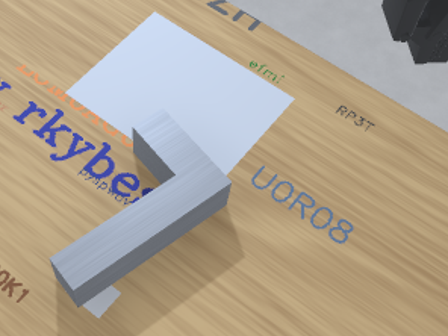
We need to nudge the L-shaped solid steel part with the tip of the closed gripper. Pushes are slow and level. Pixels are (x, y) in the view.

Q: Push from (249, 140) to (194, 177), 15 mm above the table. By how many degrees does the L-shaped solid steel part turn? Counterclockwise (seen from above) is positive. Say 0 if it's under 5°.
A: 0
